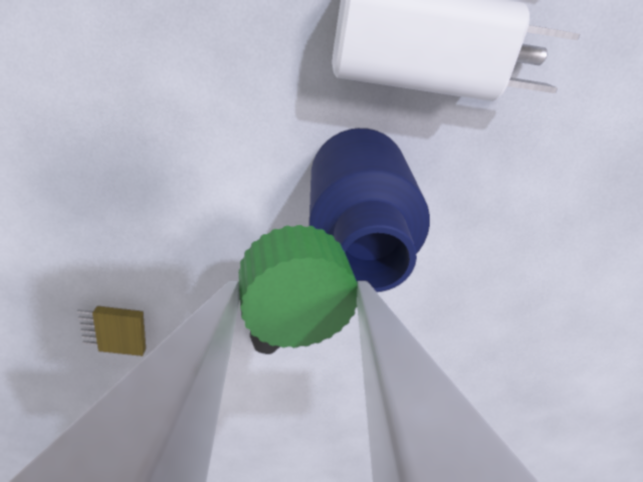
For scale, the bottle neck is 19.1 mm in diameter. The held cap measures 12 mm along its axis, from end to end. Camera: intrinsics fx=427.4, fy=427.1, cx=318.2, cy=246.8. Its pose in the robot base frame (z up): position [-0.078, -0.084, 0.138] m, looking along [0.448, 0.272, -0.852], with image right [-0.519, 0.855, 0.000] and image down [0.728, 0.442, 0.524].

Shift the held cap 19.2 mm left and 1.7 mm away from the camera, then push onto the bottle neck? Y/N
No. That move goes the wrong way. Swing the held cap's back end 10° left and 4° toward the camera, pivoting on its leading end. Shift the held cap 19.2 mm right and 1.7 mm away from the camera. Then guide it straight on.

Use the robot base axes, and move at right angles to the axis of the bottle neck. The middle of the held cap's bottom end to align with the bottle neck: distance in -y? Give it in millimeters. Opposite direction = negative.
-16.7

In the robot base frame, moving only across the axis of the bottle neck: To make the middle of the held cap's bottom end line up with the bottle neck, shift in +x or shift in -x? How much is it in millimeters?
9.8 mm -x

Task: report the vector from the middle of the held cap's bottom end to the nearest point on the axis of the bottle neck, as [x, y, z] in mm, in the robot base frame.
[-9.8, 16.7, 0.0]

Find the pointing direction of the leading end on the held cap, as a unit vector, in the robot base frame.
[0.05, -0.19, -0.98]
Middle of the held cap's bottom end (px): (293, 271)
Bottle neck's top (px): (376, 261)
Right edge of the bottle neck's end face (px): (417, 259)
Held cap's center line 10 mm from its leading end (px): (300, 300)
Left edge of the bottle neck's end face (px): (335, 263)
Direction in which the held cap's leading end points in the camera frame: [-0.19, -0.56, 0.81]
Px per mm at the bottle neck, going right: 4.3
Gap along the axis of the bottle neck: 4.3 mm
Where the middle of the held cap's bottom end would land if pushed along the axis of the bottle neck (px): (294, 260)
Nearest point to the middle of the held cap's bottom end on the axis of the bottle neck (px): (378, 272)
